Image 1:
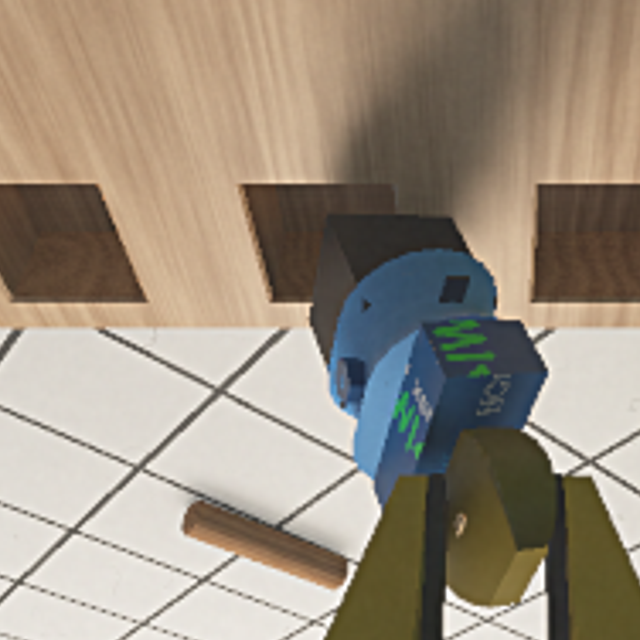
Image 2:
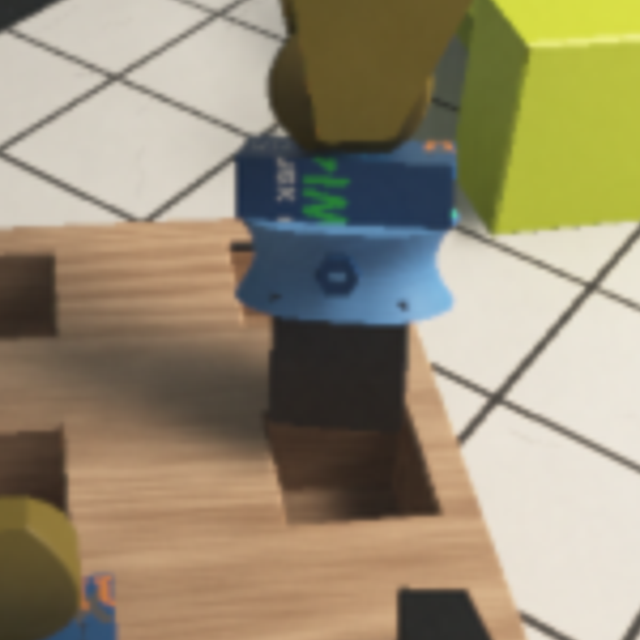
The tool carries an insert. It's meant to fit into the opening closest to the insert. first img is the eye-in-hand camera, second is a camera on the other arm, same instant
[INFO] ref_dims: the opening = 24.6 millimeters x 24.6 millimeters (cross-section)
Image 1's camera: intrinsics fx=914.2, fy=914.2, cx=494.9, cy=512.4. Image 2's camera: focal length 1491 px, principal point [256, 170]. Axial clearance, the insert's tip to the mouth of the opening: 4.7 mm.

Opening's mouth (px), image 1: [328, 247]
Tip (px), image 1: [376, 265]
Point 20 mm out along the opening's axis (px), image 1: [316, 330]
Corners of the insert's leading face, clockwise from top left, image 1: [327, 212], [446, 216], [419, 311], [310, 313]
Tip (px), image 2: [340, 404]
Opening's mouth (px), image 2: [348, 461]
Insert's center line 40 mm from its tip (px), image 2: [347, 174]
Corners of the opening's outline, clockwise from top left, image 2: [264, 413], [403, 405], [438, 512], [287, 523]
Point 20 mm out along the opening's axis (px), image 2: [360, 371]
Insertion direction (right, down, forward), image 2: [-0.06, 0.82, 0.57]
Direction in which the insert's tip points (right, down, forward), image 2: [-0.01, 0.97, 0.24]
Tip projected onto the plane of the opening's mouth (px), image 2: [338, 424]
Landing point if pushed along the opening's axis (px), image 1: [378, 247]

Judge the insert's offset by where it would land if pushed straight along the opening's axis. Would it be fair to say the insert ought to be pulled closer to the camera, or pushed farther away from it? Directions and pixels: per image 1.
pushed

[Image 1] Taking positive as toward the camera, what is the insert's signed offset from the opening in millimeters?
+2.0 mm

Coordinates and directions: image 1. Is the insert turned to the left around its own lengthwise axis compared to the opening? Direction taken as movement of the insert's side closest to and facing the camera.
No

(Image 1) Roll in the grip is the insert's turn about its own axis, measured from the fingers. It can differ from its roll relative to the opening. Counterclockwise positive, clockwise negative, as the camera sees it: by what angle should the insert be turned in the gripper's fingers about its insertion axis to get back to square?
18°

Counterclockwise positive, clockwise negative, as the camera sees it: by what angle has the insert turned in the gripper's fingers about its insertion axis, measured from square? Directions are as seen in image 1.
-18°

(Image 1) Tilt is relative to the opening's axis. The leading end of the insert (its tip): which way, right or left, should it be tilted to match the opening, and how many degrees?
Right, 20°

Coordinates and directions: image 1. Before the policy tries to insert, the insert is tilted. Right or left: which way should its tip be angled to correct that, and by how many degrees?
Right, 20 degrees
